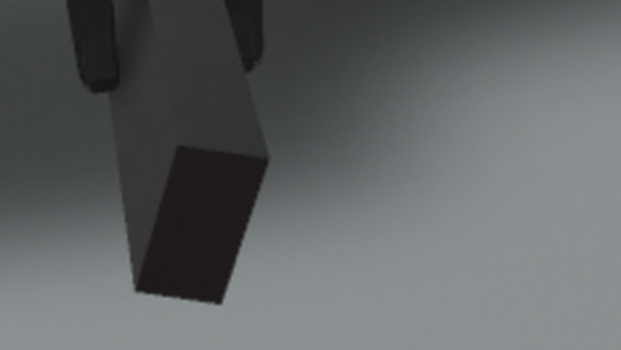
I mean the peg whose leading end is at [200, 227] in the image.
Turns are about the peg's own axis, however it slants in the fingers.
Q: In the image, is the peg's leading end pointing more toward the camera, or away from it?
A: Toward
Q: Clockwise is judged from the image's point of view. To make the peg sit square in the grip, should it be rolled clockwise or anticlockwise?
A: Anticlockwise
